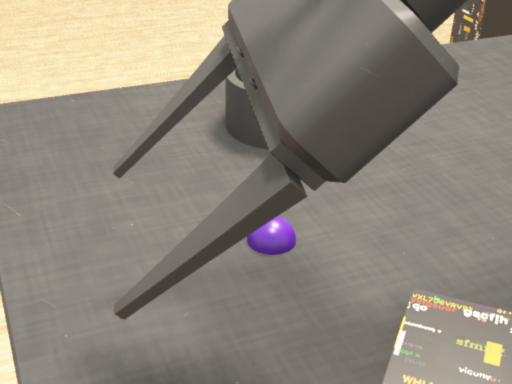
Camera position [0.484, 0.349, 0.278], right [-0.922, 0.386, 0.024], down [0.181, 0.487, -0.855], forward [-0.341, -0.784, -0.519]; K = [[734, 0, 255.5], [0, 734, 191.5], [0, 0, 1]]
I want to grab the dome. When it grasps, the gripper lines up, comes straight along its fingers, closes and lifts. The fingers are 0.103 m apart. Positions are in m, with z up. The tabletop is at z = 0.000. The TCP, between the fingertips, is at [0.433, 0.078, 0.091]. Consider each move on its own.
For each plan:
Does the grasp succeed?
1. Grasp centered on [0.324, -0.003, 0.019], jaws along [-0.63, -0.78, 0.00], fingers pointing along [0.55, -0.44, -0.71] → No.
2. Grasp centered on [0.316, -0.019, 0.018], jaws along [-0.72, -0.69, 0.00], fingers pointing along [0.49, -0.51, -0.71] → No.
